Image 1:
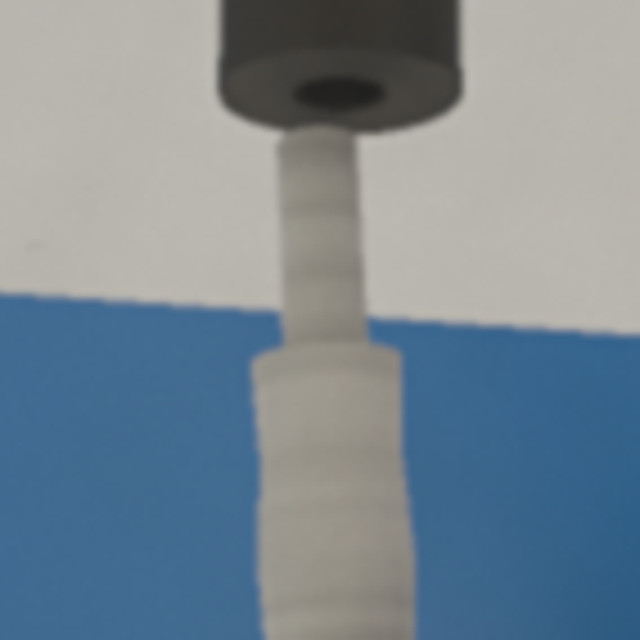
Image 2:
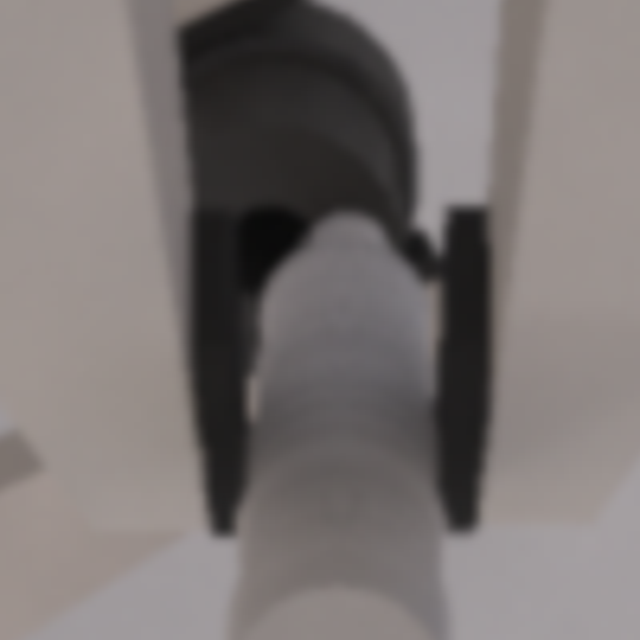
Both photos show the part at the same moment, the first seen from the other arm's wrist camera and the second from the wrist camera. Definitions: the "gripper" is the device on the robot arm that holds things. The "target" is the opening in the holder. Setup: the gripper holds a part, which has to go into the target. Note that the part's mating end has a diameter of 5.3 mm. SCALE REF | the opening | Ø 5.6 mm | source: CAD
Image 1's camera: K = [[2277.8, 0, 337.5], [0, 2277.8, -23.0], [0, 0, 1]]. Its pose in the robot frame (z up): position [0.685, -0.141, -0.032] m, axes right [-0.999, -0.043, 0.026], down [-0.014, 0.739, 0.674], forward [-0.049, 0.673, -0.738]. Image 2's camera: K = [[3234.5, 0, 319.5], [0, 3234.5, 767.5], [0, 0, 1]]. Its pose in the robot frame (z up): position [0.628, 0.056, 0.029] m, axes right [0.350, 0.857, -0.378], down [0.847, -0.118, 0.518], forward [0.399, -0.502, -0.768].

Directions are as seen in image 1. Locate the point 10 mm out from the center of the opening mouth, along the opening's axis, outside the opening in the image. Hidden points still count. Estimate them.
(341, 247)
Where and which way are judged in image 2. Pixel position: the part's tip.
(346, 256)
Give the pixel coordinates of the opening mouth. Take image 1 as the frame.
(340, 94)
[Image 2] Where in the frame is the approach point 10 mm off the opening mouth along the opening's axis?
(269, 303)
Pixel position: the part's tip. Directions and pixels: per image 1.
(316, 140)
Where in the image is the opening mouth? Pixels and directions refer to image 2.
(271, 253)
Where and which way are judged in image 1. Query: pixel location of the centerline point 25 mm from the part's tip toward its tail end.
(335, 532)
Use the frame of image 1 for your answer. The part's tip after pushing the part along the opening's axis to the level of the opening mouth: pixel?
(316, 118)
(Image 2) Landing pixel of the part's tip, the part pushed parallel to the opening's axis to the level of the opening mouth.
(346, 249)
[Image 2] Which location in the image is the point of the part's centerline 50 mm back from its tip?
(341, 528)
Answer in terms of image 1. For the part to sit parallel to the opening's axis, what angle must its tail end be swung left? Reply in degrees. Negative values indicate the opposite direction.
2
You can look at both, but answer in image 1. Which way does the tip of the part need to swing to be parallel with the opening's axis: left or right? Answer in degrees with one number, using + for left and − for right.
-2
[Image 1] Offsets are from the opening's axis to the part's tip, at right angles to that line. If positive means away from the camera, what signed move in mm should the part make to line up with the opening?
-4.2 mm
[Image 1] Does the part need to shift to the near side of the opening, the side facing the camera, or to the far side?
near
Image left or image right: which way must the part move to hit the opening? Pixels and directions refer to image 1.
Image right
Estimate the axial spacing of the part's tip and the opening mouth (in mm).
1.5 mm
